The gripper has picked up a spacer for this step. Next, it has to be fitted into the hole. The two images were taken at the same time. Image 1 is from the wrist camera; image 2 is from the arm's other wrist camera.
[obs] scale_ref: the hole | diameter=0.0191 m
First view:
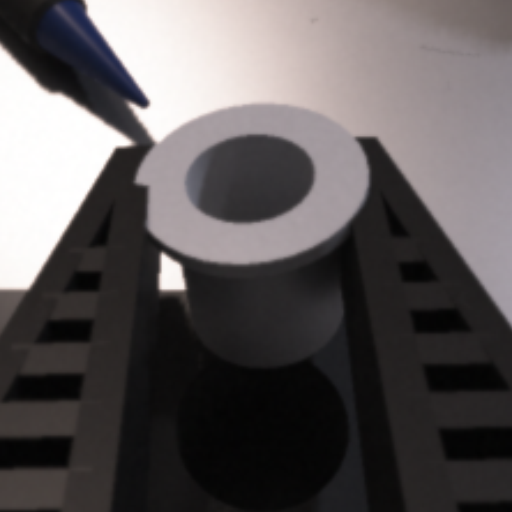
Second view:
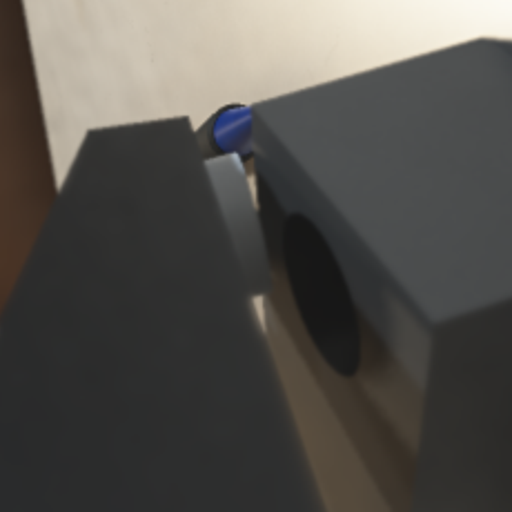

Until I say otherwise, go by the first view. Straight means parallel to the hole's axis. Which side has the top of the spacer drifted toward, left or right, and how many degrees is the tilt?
Left, 4.8°
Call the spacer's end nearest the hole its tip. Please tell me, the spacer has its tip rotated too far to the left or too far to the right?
Too far to the right.
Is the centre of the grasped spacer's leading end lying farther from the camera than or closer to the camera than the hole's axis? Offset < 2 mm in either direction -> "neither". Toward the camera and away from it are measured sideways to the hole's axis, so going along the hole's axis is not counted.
farther
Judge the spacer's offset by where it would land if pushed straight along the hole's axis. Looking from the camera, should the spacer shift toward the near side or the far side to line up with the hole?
Near side
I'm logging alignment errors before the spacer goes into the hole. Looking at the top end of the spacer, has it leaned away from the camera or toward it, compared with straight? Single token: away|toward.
away
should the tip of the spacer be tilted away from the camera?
yes
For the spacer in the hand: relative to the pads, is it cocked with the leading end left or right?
right
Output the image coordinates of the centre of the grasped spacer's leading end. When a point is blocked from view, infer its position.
[266, 305]
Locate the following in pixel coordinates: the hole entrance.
[261, 426]
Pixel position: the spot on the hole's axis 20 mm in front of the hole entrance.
[260, 338]
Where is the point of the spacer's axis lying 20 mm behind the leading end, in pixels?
[249, 178]
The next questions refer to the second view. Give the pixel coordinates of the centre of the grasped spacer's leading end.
[252, 222]
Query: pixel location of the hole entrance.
[318, 294]
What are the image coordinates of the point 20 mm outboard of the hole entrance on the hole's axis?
[147, 349]
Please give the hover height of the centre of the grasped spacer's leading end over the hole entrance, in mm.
1.9 mm
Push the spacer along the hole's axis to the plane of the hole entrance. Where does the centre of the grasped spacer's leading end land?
[267, 218]
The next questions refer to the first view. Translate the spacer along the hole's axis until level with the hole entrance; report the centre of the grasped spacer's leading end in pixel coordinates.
[266, 313]
